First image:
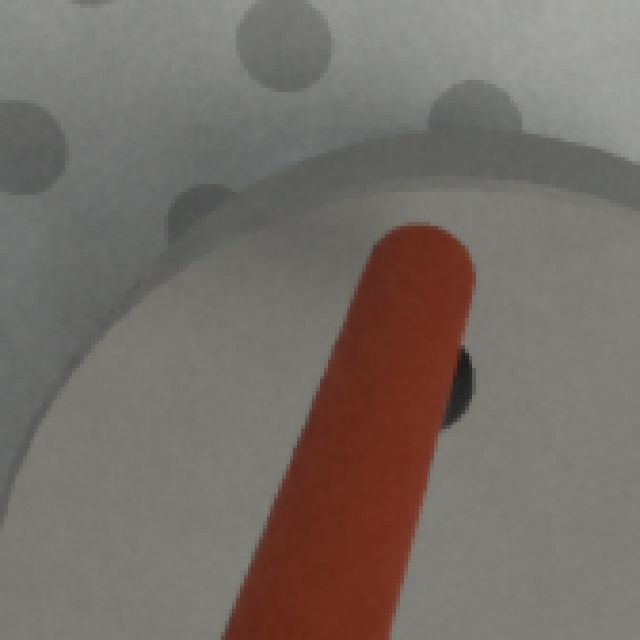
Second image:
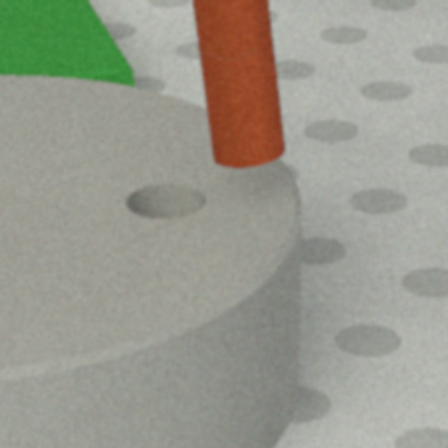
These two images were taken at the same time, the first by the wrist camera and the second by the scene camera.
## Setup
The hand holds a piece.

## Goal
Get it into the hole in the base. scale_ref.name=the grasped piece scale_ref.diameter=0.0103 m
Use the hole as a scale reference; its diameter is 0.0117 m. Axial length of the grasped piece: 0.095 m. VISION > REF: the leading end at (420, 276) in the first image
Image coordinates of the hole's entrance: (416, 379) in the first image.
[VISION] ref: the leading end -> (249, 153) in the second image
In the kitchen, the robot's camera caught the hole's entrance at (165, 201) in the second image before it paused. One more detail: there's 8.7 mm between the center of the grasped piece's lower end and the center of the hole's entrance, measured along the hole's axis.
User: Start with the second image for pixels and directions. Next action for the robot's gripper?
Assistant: Swing the piece's tail end 7° to the right and 3° toward the viewer, pivoting on its leading end. Shift the piece 12.0 mm to the left and 3.4 mm away from the viewer. Then guide it straight in.
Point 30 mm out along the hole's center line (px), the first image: (390, 473)
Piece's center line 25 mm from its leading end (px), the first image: (388, 379)
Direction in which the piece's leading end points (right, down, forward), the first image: [0.00, -0.44, 0.90]
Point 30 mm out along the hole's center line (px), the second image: (161, 2)
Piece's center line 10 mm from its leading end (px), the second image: (241, 86)
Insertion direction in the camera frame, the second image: [0.05, 0.83, 0.56]
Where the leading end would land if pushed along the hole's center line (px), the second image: (249, 209)
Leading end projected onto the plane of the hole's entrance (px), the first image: (427, 256)
